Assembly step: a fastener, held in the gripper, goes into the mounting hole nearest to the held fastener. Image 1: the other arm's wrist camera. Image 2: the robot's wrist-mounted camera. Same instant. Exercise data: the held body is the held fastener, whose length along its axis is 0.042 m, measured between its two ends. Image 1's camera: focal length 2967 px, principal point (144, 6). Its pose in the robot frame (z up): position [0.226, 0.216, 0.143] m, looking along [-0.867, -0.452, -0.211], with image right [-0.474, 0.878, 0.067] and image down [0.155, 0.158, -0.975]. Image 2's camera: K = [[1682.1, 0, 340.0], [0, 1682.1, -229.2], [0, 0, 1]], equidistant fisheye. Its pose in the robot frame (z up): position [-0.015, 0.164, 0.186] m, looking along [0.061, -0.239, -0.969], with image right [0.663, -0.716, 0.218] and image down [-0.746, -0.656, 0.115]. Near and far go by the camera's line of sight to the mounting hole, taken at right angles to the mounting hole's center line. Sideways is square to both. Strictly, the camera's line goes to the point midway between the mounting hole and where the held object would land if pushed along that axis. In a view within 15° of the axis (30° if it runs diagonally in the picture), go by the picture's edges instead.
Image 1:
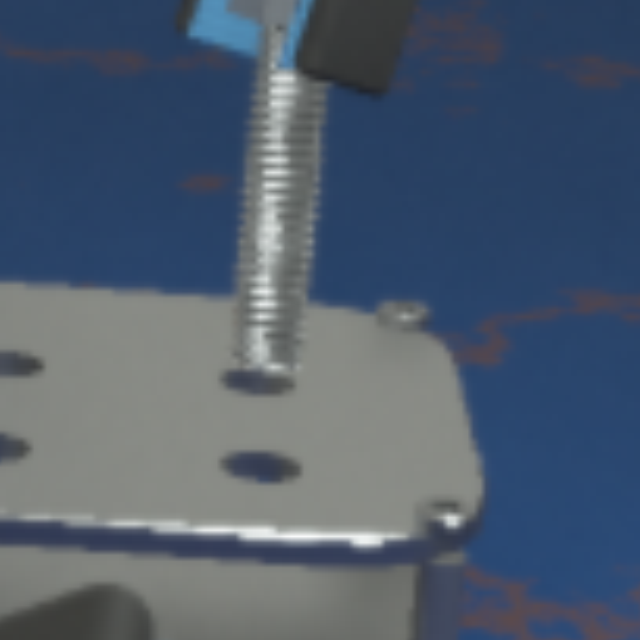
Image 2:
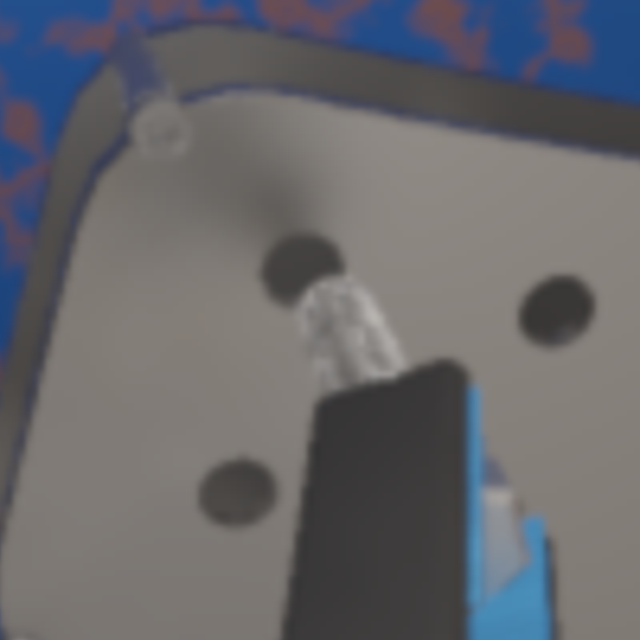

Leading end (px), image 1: (265, 361)
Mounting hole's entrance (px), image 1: (261, 466)
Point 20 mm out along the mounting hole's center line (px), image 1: (275, 286)
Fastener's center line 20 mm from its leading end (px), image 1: (282, 176)
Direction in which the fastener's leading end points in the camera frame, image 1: [-0.08, 0.98, 0.17]
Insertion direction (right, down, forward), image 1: [-0.07, 0.98, 0.21]
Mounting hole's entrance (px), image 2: (302, 272)
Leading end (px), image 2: (335, 312)
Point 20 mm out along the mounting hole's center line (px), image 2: (346, 356)
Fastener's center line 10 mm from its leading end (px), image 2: (356, 360)
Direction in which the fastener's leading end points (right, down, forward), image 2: [-0.20, -0.15, 0.97]
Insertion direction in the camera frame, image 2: [-0.22, -0.11, 0.97]
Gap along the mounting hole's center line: 12 mm
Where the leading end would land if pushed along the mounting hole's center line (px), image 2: (310, 264)
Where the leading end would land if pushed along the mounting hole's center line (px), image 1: (256, 469)
